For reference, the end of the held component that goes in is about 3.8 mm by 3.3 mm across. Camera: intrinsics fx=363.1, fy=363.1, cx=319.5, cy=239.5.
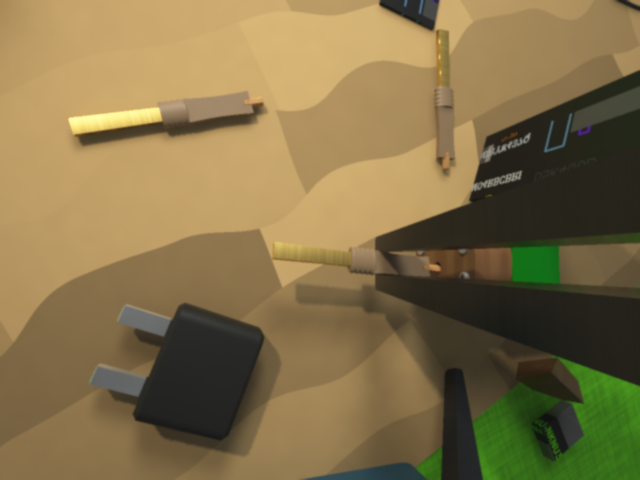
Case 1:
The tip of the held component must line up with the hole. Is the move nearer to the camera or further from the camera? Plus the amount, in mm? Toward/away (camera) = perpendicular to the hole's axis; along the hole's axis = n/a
further, 0.7 mm

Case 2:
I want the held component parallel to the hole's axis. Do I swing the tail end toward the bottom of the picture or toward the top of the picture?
down

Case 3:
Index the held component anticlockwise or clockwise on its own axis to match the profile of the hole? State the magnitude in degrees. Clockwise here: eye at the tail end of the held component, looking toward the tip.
Can't tell exactly from this view: somewhere between 48° clockwise and 5° clockwise. I'd look again from closer, or from another side.

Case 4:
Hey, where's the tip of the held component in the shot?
(438,269)

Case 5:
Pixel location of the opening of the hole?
(437,266)

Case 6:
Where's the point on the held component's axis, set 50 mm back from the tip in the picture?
(330,257)

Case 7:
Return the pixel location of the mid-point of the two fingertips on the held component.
(379,263)

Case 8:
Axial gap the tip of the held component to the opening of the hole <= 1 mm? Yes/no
yes

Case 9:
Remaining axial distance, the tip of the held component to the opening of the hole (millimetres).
0.3 mm

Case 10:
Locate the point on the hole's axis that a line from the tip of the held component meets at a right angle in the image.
(437,266)

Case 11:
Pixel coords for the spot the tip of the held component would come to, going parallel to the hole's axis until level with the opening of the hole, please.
(438,269)
